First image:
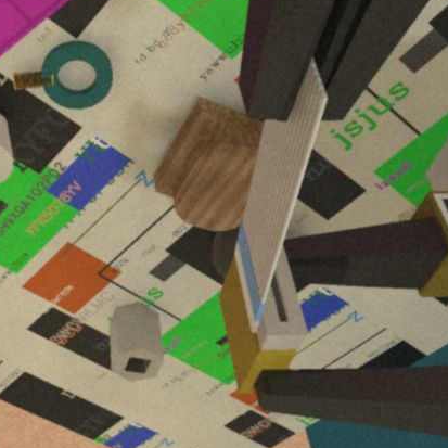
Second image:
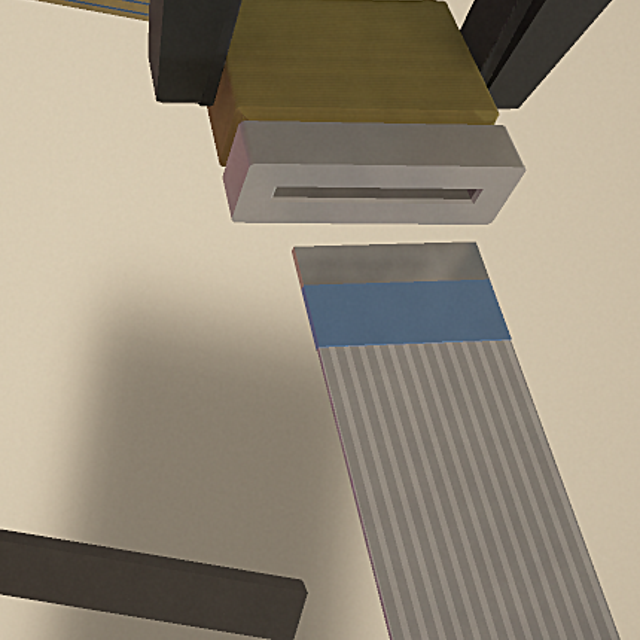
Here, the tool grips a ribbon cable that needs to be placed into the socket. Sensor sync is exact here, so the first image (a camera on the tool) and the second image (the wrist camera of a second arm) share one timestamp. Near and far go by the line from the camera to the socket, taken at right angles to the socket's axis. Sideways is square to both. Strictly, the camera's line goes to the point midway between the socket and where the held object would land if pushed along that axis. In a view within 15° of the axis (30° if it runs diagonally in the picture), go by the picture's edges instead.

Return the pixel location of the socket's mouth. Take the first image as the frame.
[273, 280]
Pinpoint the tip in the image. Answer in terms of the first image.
[244, 291]
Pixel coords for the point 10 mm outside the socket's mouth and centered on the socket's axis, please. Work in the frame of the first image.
[289, 247]
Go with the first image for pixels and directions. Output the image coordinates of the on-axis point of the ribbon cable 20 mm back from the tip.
[262, 225]
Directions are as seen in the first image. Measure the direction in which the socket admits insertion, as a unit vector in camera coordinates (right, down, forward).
[-0.08, 0.62, 0.78]
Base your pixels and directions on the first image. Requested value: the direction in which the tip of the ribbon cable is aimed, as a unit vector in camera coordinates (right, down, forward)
[0.03, 0.59, 0.81]
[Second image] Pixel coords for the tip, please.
[384, 246]
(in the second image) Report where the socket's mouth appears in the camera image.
[376, 195]
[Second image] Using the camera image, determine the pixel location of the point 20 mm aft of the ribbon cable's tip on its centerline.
[449, 456]
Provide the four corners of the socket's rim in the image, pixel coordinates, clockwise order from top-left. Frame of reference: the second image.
[277, 189], [478, 191], [472, 201], [273, 199]
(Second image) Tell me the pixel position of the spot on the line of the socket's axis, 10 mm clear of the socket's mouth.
[408, 289]
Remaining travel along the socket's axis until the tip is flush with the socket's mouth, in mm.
0.5 mm
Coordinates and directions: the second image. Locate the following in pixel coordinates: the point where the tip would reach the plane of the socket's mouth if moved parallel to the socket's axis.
[382, 241]
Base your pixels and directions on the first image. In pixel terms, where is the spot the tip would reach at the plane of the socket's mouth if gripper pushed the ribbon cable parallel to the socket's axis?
[244, 292]
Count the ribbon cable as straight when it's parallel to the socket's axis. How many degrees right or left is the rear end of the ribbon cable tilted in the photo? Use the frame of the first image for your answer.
4° left.
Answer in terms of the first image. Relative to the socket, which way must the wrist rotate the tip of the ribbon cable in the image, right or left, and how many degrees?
Left, 4 degrees
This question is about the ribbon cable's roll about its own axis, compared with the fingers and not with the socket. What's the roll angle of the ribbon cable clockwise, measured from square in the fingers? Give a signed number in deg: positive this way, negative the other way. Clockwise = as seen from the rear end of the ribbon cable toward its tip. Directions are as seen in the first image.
0
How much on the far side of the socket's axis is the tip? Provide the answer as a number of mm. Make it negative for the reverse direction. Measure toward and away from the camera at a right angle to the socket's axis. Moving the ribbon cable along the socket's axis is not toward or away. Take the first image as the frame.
-5.5
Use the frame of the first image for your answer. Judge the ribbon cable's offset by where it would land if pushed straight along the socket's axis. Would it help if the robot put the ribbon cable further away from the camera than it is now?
Yes
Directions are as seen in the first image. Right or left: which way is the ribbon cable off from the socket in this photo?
It's off to the left.
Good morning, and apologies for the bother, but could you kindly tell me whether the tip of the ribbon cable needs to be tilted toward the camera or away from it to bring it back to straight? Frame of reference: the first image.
Toward
